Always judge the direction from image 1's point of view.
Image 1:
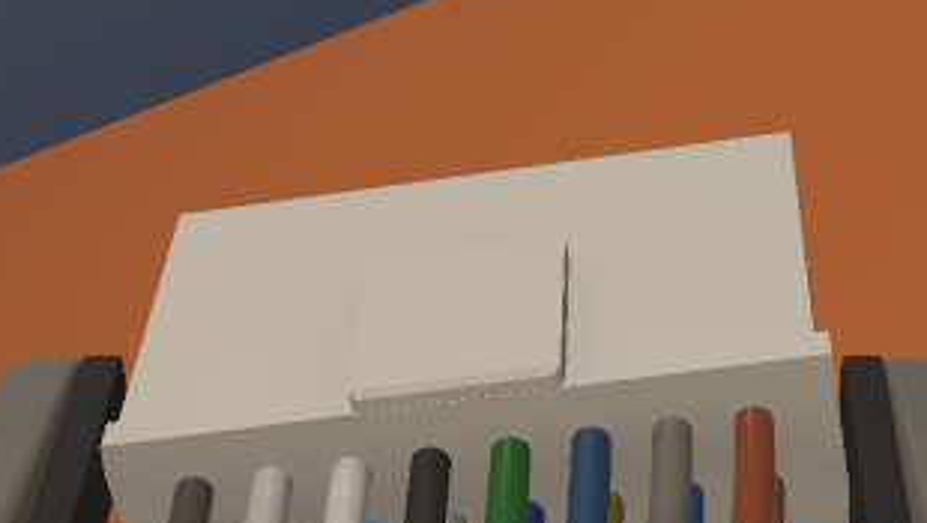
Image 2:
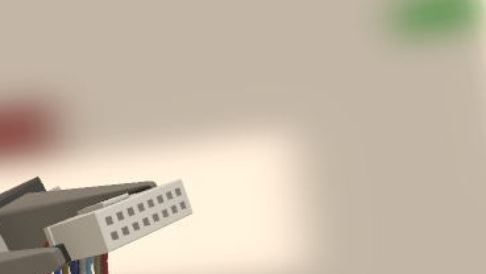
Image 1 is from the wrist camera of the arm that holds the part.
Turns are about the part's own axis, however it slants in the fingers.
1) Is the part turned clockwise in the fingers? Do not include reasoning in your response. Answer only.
no
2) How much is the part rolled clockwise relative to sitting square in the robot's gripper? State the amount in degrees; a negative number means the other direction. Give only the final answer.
-9
